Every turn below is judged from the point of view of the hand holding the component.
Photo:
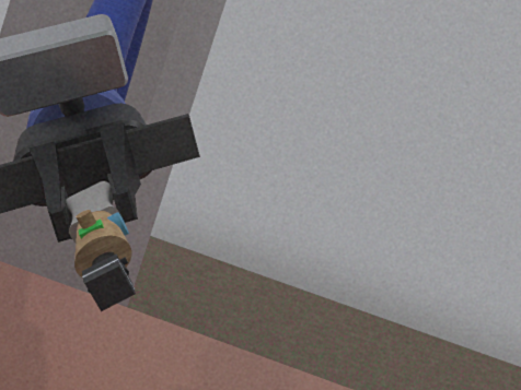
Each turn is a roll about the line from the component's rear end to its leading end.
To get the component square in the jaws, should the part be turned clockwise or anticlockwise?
anticlockwise

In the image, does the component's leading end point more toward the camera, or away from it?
toward
